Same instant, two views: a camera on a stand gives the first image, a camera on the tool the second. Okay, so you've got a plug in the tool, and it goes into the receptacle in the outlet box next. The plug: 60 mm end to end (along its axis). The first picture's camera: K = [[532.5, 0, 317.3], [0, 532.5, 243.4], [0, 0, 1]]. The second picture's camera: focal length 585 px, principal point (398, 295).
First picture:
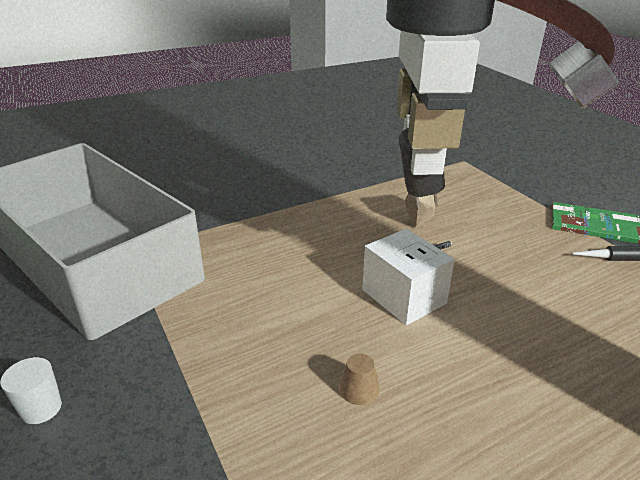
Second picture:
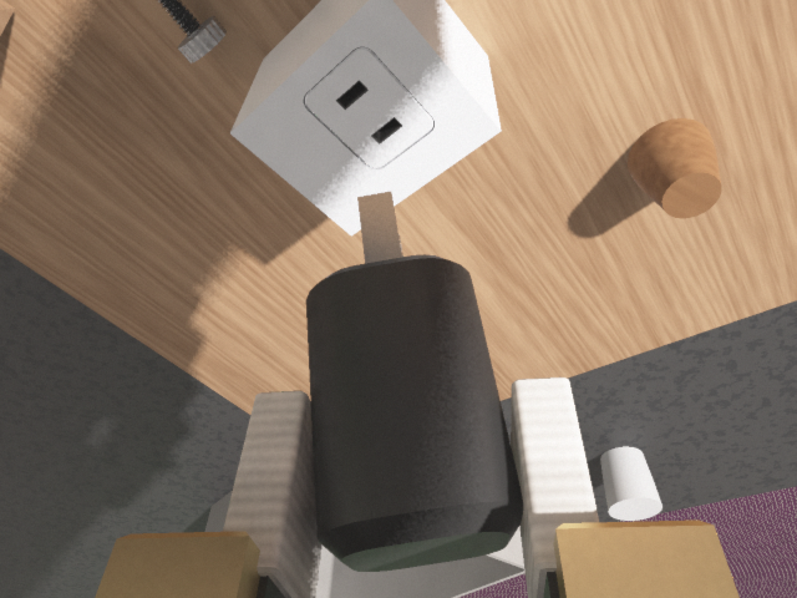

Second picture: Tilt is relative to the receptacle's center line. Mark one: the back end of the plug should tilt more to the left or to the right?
left

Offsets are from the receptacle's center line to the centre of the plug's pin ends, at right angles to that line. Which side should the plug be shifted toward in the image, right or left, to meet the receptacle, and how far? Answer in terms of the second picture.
Left, 5 mm

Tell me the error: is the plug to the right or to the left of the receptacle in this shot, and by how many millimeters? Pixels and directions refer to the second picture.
To the right, 5 millimeters

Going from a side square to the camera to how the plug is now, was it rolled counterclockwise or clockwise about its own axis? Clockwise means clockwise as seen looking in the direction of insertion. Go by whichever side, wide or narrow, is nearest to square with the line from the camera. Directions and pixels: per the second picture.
counterclockwise

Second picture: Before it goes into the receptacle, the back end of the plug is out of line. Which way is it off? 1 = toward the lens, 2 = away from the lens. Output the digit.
2

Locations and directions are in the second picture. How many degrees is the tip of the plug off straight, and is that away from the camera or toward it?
11°, toward the camera

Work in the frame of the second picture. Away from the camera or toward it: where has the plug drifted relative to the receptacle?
Toward it

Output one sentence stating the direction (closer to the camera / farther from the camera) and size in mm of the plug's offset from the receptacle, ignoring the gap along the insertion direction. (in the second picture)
The plug is 4 mm closer to the camera.

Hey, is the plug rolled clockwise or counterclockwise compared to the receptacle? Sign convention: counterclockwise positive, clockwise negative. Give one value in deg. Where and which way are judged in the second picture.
-34

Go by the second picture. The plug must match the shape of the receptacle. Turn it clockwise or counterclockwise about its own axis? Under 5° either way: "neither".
counterclockwise

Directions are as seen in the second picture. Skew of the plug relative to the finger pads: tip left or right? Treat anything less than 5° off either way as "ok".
left
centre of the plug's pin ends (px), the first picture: (427, 205)
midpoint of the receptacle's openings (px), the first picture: (415, 253)
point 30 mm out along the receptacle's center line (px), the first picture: (420, 221)
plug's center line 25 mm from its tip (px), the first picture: (424, 177)
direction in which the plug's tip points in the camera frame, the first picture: [0.22, 0.73, 0.65]
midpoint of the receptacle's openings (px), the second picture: (369, 113)
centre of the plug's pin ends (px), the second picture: (379, 217)
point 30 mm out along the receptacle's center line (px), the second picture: (360, 182)
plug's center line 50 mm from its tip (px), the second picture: (416, 479)
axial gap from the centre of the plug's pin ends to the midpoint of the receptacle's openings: 46 mm
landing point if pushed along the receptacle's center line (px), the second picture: (389, 101)
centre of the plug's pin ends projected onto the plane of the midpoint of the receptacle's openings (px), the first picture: (420, 257)

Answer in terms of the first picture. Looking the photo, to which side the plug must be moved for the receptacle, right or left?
Left

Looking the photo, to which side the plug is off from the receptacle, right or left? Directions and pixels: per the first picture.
Right
